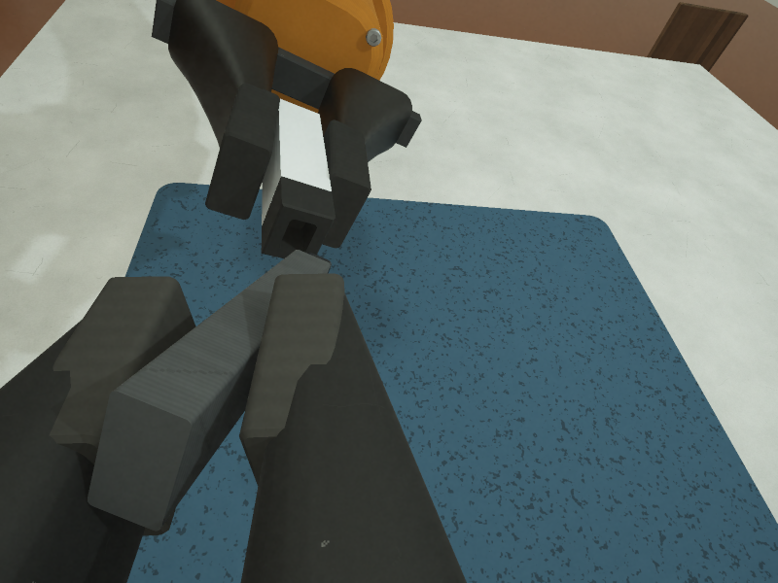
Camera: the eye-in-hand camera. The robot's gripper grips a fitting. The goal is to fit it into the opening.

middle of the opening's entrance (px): (297, 237)
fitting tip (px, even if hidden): (313, 274)
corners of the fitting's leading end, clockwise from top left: (308, 251), (332, 261), (319, 295), (296, 285)
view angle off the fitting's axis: 23 degrees
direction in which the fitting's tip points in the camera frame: [0.11, -0.32, 0.94]
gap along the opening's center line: 0.7 cm
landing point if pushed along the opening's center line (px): (311, 250)

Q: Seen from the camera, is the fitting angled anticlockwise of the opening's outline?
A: Yes

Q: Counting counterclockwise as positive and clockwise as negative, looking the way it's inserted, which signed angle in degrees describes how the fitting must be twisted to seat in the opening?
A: -4°

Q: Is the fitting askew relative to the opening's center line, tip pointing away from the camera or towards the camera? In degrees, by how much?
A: away, 30 degrees

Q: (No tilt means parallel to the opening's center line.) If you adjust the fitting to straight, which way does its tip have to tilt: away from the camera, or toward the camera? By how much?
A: Toward the camera, 30 degrees

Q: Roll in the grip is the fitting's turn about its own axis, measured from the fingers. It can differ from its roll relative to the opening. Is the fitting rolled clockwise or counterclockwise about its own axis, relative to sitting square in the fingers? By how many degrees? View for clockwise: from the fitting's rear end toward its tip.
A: clockwise, 23 degrees

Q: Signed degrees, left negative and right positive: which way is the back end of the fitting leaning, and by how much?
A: -17°

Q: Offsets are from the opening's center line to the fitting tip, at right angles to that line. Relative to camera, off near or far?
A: Far
